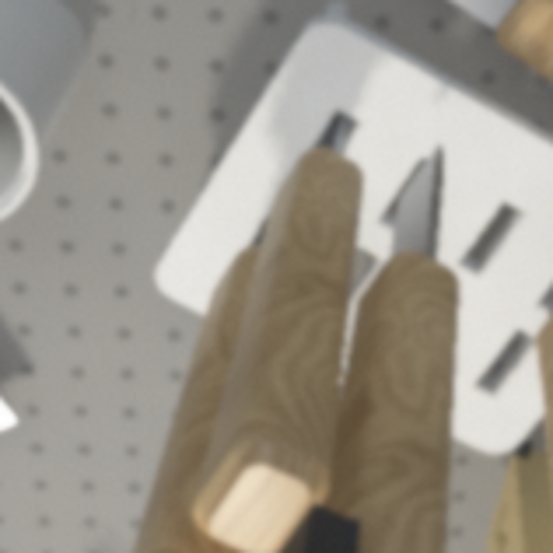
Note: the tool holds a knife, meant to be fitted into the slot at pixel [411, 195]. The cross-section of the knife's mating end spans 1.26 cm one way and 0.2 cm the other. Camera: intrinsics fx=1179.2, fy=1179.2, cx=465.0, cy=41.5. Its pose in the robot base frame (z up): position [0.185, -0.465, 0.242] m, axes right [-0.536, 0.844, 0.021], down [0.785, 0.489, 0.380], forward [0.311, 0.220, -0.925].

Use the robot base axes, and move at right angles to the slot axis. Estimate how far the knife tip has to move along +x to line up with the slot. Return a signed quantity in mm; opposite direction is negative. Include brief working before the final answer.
Move right ≈ -1.8 mm, along [-0.50, 0.87, 0.00]
Move farther from the camera ≈ 9.6 mm, along [0.87, 0.50, 0.00]
x: -1.8 × -0.5 + 9.6 × 0.87 = 9.3 mm
=> 9.3

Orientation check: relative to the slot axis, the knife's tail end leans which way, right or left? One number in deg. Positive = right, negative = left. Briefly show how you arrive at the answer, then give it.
Tip at [422, 171]
50 mm back along its center line: [398, 377]
If it were straight, that would be at [417, 358]
The difference has a component of 18.2 px left
At about 7.73 px/mm, that's 18.2 / 7.73 = 2.4 mm
Its tail end leans asin(2.4 / 50) = 3° that way, so its tip points right
=> -3

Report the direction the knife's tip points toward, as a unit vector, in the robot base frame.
[-0.08, 0.01, -1.00]

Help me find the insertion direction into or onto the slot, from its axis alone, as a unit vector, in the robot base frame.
[0.00, 0.00, -1.00]

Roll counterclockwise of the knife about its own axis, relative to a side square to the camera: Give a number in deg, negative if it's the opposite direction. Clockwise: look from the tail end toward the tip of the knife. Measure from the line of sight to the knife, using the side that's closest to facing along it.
-25

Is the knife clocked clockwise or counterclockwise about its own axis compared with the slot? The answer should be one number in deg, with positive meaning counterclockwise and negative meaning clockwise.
1

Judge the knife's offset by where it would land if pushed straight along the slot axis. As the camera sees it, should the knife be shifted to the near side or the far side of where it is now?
the far side

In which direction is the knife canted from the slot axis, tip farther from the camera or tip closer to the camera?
Closer

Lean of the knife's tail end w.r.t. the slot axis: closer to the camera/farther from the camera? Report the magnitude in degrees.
4° farther

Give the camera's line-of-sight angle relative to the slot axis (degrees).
30

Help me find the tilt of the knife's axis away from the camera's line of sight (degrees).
32

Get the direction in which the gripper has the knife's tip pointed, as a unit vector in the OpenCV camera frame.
[0.03, -0.44, 0.90]

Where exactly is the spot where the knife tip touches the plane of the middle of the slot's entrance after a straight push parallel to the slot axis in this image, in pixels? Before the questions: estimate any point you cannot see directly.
[422, 147]

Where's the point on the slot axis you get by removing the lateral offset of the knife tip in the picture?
[409, 220]
